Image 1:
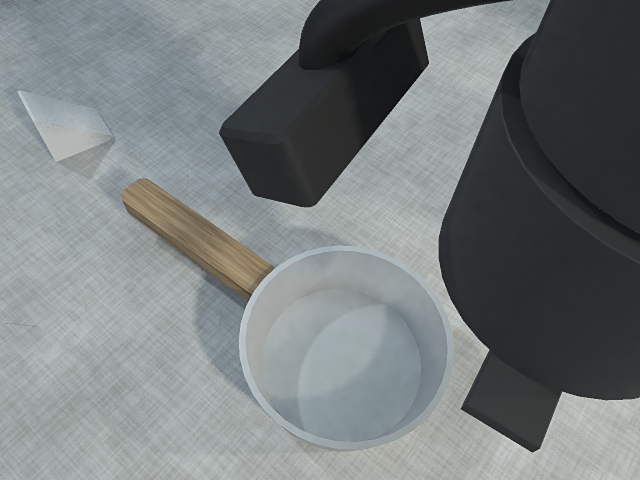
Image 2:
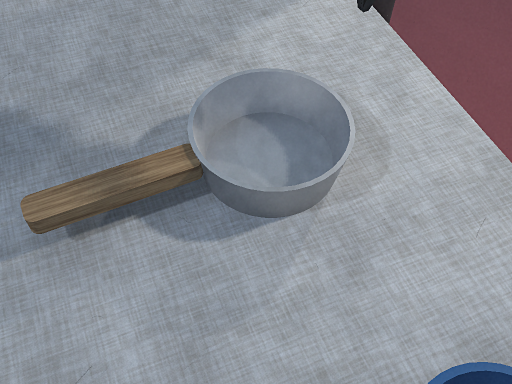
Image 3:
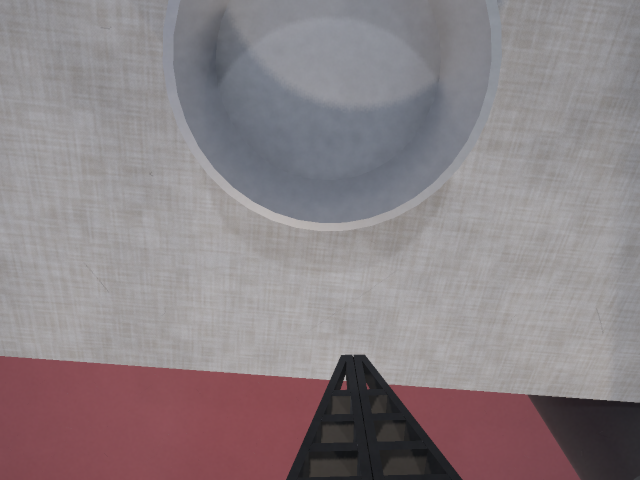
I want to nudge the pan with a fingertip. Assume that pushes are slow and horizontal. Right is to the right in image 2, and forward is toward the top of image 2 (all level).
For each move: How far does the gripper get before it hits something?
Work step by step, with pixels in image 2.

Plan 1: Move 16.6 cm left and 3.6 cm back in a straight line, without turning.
Path of the gripper's tip: (363, 8) to (86, 41)
Height above the table: 11.1 cm to 11.1 cm
Nothing is in the way.
Answer: All the way
